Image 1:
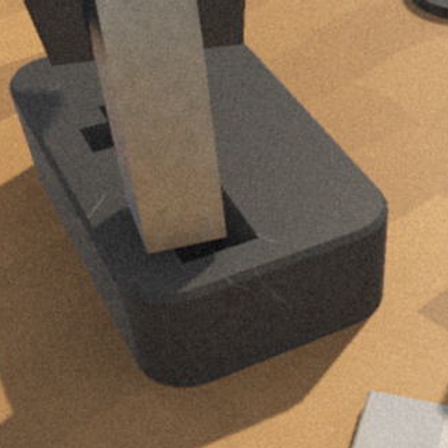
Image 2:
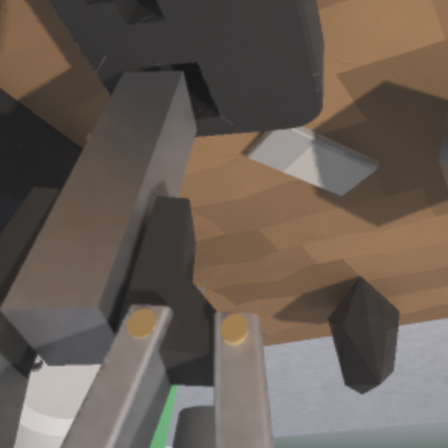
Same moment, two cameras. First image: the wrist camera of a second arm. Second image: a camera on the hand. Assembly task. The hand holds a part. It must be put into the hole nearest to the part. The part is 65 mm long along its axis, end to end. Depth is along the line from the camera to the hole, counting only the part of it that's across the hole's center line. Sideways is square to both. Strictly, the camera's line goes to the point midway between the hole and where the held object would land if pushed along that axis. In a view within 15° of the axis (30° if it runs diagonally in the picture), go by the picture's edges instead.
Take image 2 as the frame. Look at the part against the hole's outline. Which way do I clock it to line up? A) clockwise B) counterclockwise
B
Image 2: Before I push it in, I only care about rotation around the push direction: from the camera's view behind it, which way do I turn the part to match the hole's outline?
Counterclockwise
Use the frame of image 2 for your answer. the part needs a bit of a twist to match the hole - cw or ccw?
ccw
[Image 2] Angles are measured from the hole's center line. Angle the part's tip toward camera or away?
toward
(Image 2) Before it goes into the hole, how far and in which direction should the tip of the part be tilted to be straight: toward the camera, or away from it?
6° toward the camera
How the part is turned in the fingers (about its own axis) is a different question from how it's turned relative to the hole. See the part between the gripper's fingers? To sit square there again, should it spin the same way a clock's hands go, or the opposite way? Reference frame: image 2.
It should spin the same way as a clock's hands, by 7°.
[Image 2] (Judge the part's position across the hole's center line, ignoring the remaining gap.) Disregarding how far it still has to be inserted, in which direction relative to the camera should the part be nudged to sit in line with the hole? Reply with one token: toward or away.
toward
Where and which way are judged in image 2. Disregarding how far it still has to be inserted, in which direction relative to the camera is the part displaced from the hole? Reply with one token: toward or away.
away
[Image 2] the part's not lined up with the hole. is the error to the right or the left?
to the left
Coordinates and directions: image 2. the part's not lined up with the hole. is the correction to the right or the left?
to the right
